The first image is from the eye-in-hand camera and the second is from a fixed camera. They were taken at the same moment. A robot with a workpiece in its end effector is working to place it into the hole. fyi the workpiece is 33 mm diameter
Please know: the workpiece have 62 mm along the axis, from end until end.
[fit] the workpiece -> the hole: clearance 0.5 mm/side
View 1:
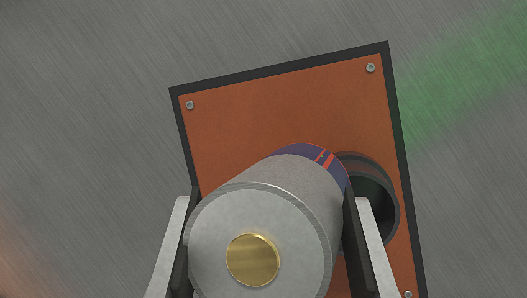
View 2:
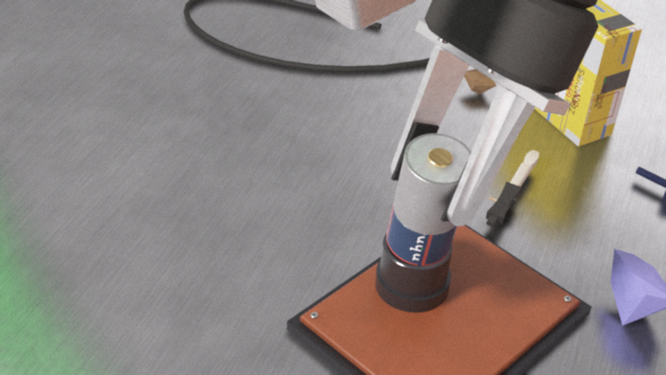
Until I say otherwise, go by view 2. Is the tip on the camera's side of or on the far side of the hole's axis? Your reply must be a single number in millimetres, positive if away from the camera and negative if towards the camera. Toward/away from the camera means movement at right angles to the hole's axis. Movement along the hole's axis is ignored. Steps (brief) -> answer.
View 2: tip at (418, 240), hole at (417, 244)
View 1: tip at (302, 189), hole at (353, 215)
Let g be the gap along the axis, d the offset away from view 2's camera, and s the offset to the right in view 2
s ≈ 0.1 mm
In view 2 it looks 2.2 mm out along the axis: 0.73 g + 0.68 d = 2.2
In view 1 it looks -14.3 mm across the axis (right is positive): 0.51 d - 0.86 s = -14.3
Solving: g = 29.0 mm, d = -27.9 mm
Answer: -27.9

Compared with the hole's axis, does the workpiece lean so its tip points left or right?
Left

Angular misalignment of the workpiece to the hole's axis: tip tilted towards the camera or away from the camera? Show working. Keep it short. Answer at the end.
If it were straight, the workpiece would be seen about 47° from end-on
It's seen about 40° from end-on
Its rear end leans 47 - 40 = 7° towards the camera, so its tip points away from the camera
Answer: Away
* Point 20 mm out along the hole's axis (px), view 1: (358, 233)
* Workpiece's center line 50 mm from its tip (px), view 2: (435, 174)
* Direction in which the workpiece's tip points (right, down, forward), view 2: [-0.10, 0.65, 0.75]
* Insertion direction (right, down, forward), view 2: [-0.04, 0.76, 0.65]
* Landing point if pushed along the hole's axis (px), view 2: (412, 280)
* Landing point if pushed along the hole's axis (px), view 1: (304, 170)

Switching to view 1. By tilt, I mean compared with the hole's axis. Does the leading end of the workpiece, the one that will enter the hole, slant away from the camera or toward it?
away

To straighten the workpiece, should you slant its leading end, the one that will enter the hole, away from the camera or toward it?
toward
